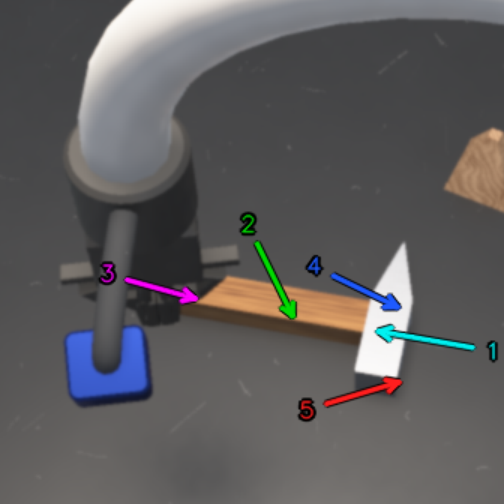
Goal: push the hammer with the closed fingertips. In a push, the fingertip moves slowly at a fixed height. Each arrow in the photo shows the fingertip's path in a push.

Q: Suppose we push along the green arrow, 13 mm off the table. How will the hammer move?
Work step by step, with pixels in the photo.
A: The push goes from (257, 243) to (292, 315).
In the photo, it goes mostly down.
The center of mass is at (375, 327).
The push's line passes left of the center of mass.
Pushing down, left of the center of mass, turns it counterclockwise.
Answer: It slides, and turns counterclockwise by about 20° (seen from above).
